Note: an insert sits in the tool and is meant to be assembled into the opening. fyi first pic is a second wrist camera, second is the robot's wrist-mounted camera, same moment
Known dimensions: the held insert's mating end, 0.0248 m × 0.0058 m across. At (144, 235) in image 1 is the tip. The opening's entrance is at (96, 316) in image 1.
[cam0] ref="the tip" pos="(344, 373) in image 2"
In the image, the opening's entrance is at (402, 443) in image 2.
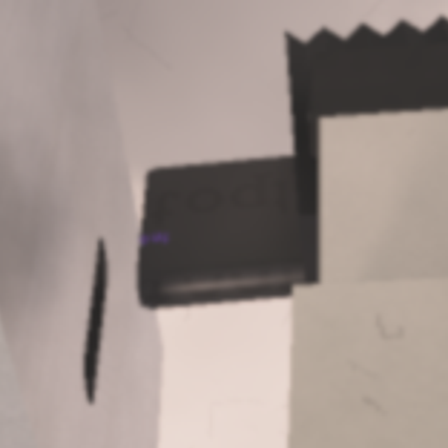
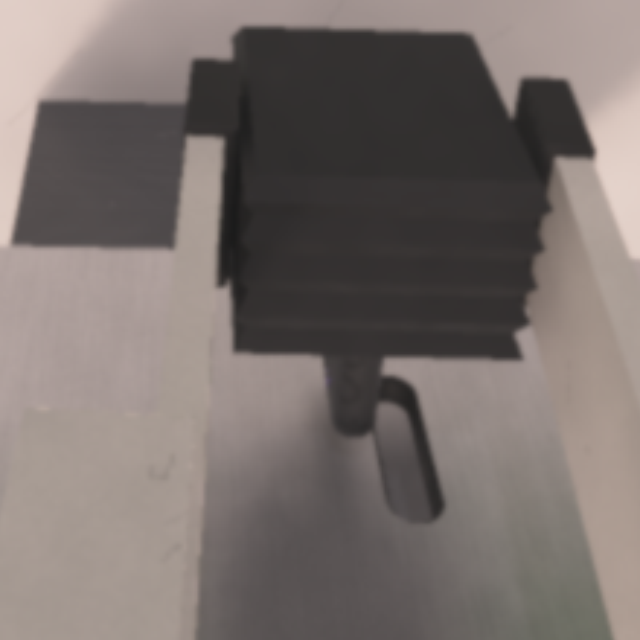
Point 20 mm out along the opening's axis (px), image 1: (250, 302)
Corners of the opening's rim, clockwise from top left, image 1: (100, 233), (108, 267), (91, 408), (82, 372)
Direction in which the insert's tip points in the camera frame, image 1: [-0.99, 0.10, 0.04]
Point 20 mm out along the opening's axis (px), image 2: (419, 328)
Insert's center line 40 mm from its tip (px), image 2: (372, 125)
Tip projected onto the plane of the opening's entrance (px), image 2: (339, 413)
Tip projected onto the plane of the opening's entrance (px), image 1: (89, 240)

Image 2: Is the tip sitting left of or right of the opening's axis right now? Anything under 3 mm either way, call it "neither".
Left

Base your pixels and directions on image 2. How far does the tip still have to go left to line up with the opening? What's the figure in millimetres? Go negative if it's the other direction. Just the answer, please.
-9

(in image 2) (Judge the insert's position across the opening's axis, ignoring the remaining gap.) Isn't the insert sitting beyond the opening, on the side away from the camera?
Yes

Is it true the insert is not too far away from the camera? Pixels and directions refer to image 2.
No

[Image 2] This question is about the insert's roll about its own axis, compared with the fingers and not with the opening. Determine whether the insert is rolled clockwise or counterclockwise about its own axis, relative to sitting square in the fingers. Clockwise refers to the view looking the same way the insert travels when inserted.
Counterclockwise

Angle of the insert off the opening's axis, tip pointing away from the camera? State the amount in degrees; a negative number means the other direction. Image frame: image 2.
0
